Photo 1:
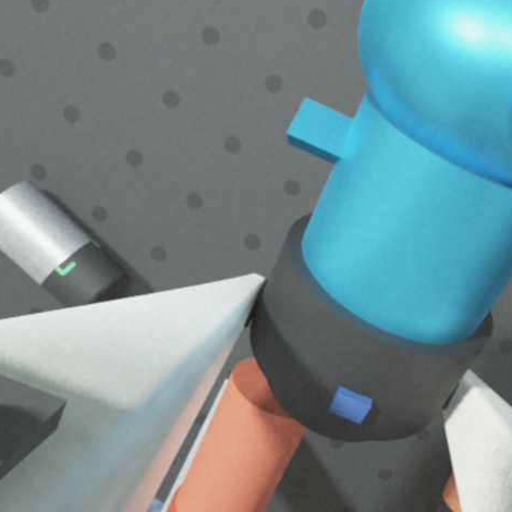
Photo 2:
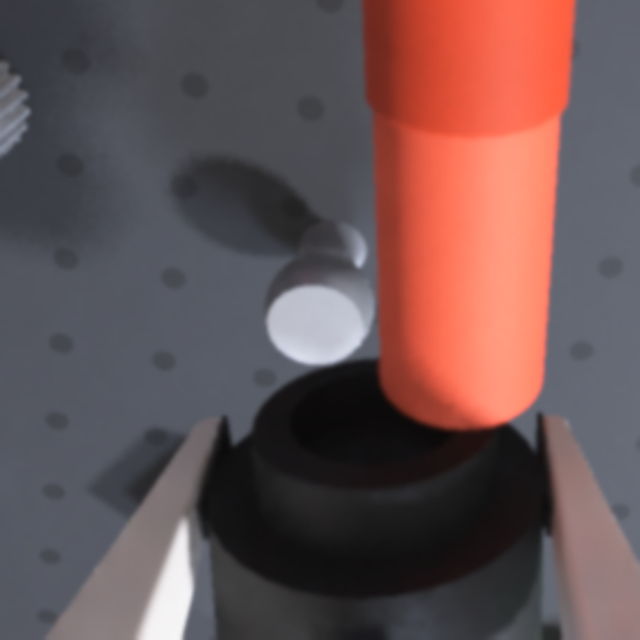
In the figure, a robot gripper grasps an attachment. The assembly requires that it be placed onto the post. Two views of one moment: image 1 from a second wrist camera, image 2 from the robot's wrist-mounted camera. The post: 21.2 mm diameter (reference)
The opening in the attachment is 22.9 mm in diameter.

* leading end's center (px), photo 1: (333, 382)
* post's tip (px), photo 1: (276, 386)
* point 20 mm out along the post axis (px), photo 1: (311, 314)
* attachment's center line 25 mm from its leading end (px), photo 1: (378, 300)
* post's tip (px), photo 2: (461, 369)
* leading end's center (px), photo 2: (376, 414)
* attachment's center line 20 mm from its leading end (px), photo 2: (380, 544)
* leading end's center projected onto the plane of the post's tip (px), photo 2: (374, 372)
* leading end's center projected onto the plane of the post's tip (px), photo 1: (320, 406)
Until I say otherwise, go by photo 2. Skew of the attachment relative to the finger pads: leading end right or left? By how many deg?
0°
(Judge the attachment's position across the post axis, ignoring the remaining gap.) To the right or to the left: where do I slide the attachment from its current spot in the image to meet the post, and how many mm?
To the right, 11.3 mm
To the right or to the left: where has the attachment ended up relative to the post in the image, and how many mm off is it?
To the left, 11.3 mm
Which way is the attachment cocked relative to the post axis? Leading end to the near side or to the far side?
far side
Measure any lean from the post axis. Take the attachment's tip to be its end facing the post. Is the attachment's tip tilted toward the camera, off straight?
No.
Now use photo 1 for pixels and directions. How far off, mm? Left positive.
-11.2 mm
